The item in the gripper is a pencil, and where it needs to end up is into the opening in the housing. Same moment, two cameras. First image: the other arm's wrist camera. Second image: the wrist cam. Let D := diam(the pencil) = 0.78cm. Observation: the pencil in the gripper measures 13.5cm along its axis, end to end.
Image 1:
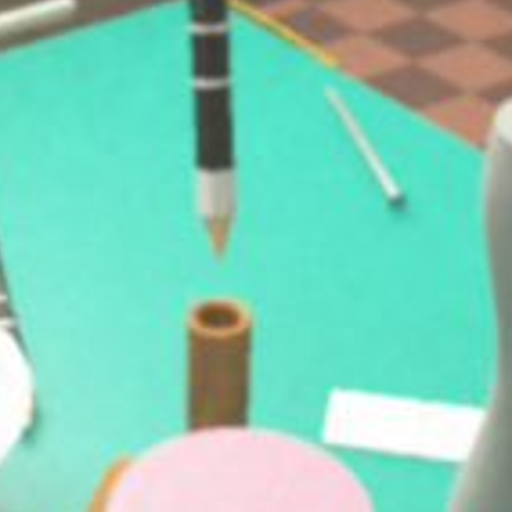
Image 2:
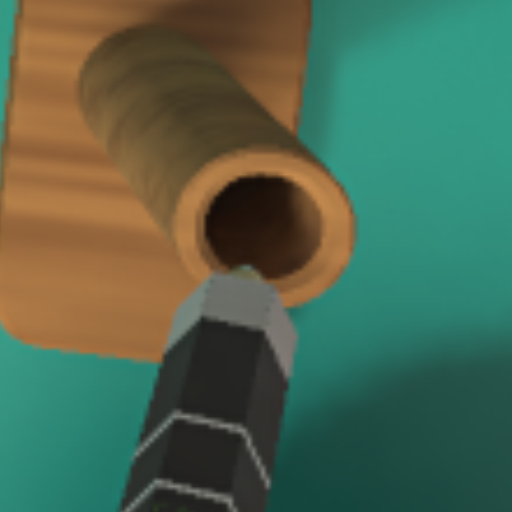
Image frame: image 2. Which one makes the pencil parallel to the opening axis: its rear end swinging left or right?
Right
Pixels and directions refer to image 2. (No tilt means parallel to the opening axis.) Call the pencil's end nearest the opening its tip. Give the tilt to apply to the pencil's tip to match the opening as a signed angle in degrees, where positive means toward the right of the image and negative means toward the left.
-15°
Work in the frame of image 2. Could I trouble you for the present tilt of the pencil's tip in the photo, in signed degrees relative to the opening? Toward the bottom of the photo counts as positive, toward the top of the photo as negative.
-6°
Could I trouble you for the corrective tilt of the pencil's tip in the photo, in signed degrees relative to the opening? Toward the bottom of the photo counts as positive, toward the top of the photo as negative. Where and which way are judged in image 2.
+6°
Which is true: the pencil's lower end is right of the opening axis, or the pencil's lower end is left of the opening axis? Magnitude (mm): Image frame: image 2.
3.1 mm left
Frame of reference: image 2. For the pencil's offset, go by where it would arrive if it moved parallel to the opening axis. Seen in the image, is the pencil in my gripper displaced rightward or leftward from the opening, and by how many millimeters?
Leftward, 3.1 mm
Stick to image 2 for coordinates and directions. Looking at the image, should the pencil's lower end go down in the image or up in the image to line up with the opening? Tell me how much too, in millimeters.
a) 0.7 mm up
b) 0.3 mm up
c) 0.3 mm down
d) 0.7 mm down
a
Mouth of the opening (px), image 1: (219, 315)
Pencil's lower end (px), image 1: (219, 264)
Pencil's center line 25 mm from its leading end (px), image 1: (214, 138)
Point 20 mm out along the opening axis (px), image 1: (221, 227)
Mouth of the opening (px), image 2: (266, 229)
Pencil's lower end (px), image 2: (248, 269)
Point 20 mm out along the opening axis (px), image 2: (329, 304)
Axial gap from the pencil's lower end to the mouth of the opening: 9.7 mm
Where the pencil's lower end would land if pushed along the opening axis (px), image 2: (221, 235)
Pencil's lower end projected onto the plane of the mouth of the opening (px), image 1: (218, 305)
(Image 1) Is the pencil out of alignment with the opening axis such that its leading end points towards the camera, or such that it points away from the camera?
Towards
